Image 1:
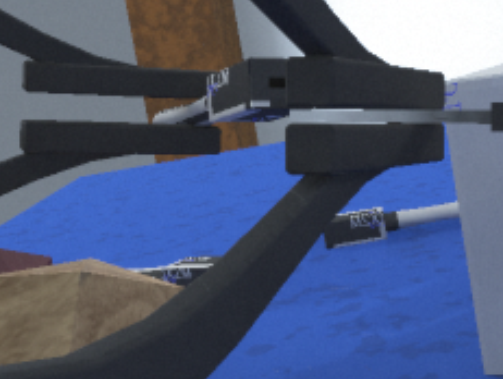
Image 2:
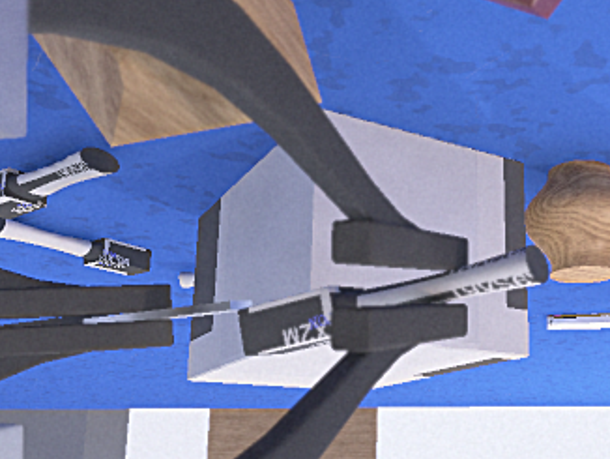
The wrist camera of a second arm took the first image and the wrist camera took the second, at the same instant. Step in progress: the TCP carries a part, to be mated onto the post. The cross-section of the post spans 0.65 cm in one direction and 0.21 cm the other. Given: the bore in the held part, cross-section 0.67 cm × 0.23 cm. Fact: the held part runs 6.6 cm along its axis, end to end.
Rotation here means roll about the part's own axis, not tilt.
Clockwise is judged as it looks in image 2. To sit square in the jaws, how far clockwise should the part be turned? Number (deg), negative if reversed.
-2
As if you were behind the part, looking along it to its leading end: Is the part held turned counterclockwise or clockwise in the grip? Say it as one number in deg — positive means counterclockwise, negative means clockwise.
-2
